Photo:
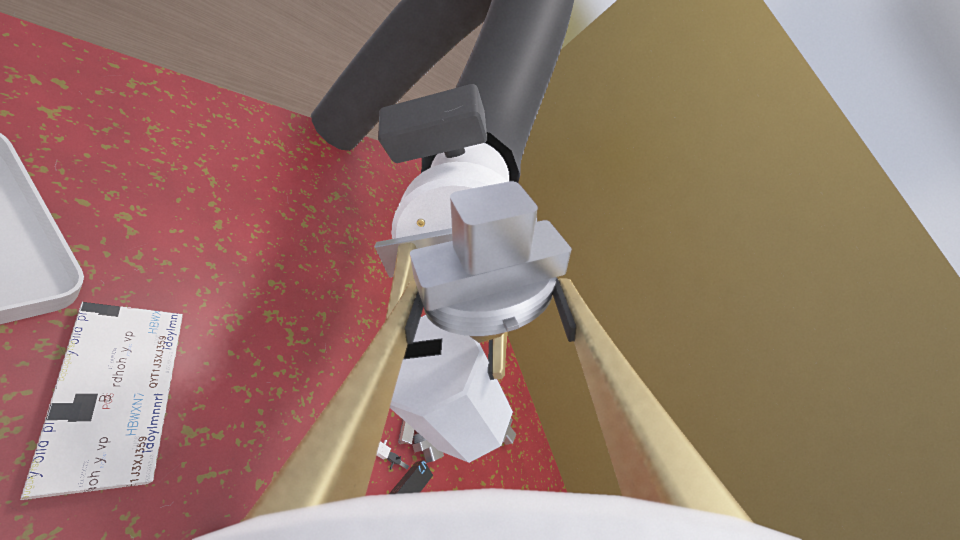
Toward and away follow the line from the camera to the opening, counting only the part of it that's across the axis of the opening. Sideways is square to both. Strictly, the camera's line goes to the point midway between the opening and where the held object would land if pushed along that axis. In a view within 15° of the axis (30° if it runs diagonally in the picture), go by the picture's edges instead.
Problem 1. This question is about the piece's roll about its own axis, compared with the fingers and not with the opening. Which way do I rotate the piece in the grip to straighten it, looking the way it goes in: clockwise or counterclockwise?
clockwise
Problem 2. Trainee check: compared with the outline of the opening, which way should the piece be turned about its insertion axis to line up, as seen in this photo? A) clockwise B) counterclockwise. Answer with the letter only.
A
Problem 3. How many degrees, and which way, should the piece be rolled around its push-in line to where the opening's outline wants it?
21° clockwise.
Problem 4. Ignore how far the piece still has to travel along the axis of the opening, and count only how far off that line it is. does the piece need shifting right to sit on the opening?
no
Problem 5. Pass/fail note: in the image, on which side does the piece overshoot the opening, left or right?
Right
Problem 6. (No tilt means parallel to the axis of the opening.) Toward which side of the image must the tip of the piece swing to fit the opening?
Right
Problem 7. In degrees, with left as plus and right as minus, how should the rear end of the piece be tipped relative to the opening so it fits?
+15°
